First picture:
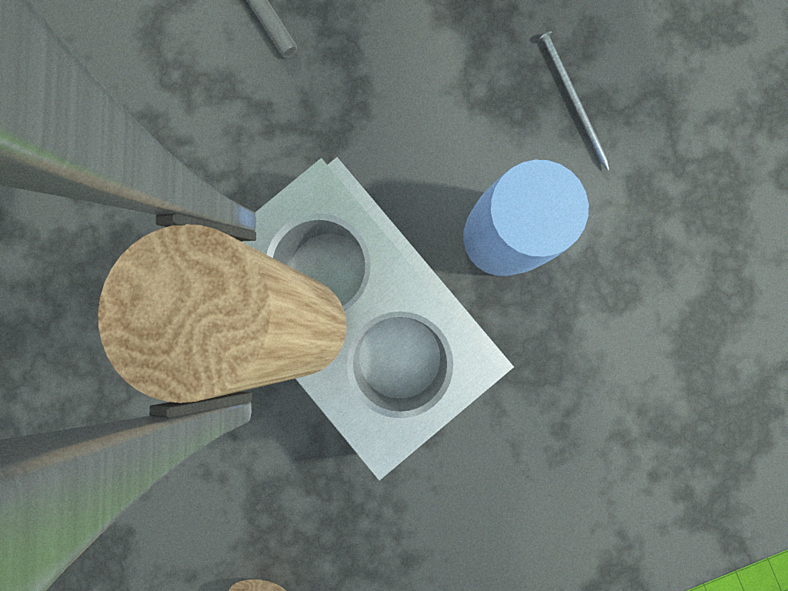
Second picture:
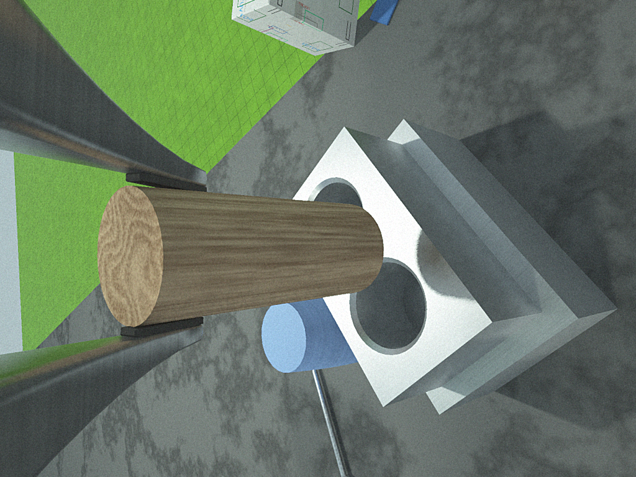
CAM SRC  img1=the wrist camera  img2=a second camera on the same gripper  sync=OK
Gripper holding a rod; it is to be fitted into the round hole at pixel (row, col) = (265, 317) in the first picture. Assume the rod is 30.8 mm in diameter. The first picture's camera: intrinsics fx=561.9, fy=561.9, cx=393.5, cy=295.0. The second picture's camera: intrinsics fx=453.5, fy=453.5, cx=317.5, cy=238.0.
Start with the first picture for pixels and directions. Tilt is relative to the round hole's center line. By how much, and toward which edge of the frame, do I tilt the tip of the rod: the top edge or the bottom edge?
3° toward the top edge
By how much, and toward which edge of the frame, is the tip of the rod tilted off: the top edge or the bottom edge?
3° toward the bottom edge
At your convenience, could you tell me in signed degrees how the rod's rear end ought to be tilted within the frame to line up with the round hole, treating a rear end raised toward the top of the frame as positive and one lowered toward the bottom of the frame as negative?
-3°
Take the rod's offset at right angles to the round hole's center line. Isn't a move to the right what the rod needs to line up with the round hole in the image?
Yes
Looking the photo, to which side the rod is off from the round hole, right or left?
Left
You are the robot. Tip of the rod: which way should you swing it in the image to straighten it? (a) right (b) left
b
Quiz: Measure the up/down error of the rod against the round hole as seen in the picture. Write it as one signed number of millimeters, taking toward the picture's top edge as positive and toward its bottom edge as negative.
-21.2 mm
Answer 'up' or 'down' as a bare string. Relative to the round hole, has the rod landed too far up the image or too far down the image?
down
